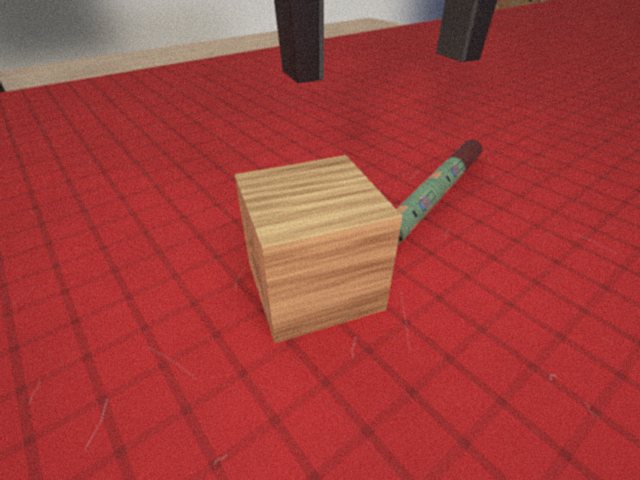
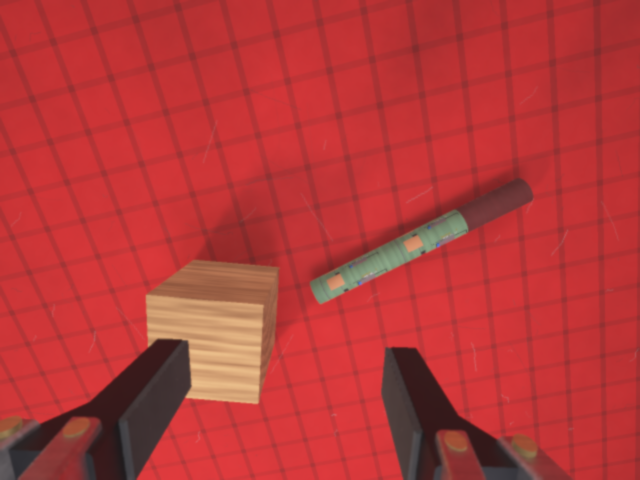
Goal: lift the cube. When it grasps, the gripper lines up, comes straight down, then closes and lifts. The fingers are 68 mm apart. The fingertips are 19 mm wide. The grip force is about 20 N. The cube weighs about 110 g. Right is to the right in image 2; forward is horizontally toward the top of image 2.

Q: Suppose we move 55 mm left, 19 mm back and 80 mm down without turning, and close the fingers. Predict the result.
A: A finger hits the cube on the way in.

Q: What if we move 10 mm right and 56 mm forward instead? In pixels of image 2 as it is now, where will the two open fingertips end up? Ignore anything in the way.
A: [204, 203] and [422, 211]

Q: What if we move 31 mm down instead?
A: [218, 320] and [368, 325]
